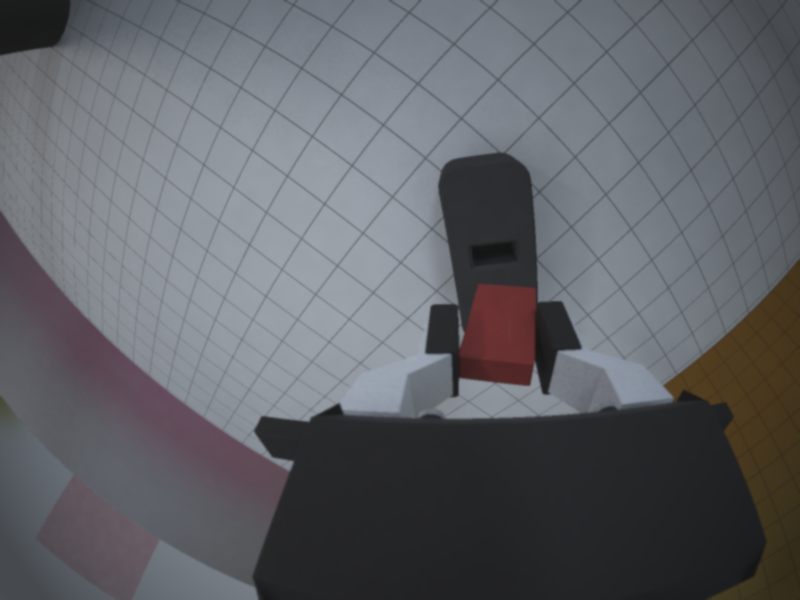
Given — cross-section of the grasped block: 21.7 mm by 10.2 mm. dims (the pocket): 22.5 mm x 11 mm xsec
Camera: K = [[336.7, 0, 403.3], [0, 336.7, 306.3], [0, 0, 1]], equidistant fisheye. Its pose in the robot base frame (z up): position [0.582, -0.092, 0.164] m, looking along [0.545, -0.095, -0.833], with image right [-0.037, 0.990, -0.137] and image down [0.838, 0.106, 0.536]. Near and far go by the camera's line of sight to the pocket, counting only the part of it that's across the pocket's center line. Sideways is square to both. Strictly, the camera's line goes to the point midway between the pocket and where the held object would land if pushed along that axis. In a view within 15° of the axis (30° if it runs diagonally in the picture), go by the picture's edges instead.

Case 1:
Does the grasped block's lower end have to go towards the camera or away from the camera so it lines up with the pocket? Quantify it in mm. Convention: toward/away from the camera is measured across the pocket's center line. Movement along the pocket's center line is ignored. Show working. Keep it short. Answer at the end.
Leading end at (506,296), pocket at (494,255)
Gap along the axis ≈ 43.9 mm
Pushed straight in, it lands at (494,251)
Its miss has a component of 4.6 px towards the camera
Scale that way ≈ 1.85 px/mm
Offset = 4.6 / 1.85 = 2.5 mm
Answer: Away, 2.5 mm

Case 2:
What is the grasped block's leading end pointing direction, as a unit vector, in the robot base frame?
[-0.05, 0.19, -0.98]

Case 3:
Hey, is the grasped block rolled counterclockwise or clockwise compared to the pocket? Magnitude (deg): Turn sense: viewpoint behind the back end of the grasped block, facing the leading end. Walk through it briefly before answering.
Across its leading end, its midline runs from (480,294) to (532,298)
Matched to the pocket, that would run from (480,296) to (532,296)
So it's rolled about 6° clockwise
Answer: Clockwise, 6 degrees

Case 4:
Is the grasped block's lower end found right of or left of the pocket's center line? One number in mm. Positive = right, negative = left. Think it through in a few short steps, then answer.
Leading end at (506,296), pocket at (494,255)
Gap along the axis ≈ 43.9 mm
Pushed straight in, it lands at (494,251)
Its miss has a component of 1.2 px right
Scale that way ≈ 2.0 px/mm
Offset = 1.2 / 2.0 = 0.6 mm
Answer: 0.6

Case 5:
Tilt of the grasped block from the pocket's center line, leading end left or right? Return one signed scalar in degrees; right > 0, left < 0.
11

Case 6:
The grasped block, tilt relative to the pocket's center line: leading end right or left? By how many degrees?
Right, 11 degrees

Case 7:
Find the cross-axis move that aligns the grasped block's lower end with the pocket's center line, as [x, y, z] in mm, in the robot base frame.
[2.5, 0.4, 0.0]

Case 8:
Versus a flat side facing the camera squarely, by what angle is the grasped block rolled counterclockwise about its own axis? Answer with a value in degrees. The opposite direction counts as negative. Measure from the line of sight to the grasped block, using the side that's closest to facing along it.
4

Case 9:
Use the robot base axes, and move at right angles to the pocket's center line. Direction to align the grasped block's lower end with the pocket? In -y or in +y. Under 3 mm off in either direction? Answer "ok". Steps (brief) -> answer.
Move right ≈ -0.6 mm, along [-0.38, 0.92, 0.00]
Move away from the camera ≈ 2.5 mm, along [0.92, 0.38, 0.00]
y: -0.6 × 0.92 + 2.5 × 0.38 = 0.4 mm
Answer: ok
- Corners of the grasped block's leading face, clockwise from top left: (480,284), (533,288), (531,308), (480,304)
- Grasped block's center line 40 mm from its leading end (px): (495,370)
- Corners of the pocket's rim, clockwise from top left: (471,248), (516,242), (517,263), (474,268)
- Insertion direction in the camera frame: [0.14, -0.54, 0.83]
